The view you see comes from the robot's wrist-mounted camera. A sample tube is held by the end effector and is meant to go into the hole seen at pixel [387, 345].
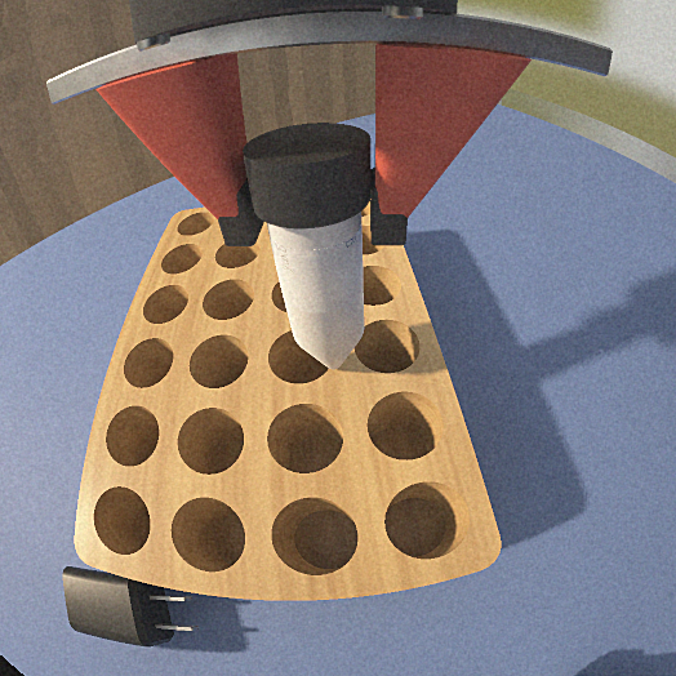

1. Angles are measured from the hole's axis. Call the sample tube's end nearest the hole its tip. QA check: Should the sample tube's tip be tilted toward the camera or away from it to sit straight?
The tip should be tilted 3° away from the camera.

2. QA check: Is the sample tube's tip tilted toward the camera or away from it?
The tip is tilted 3° toward the camera.

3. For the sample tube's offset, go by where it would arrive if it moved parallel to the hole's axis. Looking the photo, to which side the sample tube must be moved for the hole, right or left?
Right

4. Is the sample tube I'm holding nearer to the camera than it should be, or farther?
It's nearer than it should be.
